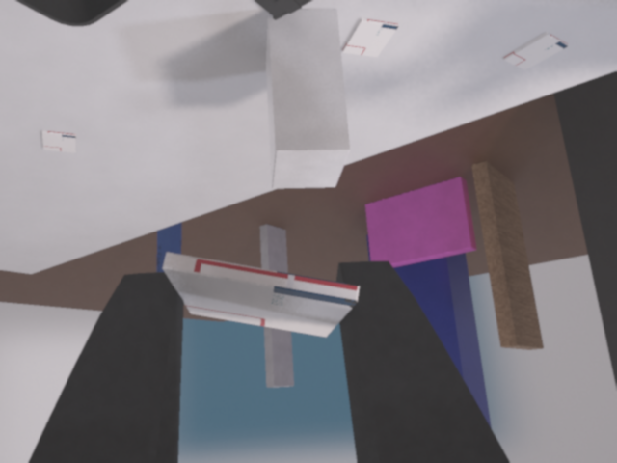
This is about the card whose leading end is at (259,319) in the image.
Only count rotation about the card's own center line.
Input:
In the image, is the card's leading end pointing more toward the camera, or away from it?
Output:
Away
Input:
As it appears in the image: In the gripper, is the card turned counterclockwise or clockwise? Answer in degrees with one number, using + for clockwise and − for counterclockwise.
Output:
13
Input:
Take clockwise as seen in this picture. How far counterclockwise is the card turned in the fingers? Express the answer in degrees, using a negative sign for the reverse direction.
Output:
-13
